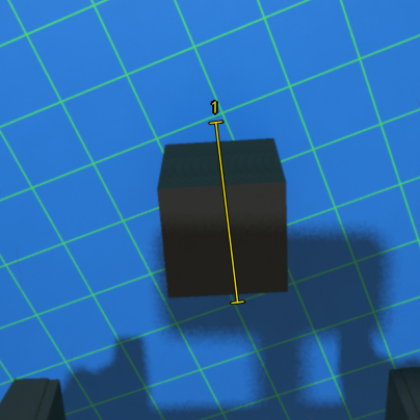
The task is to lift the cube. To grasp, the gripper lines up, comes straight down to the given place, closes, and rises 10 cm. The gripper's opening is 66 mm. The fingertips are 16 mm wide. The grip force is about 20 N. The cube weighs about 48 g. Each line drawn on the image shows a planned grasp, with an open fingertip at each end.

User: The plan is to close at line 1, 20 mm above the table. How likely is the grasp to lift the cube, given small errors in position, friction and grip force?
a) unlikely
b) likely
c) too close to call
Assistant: b
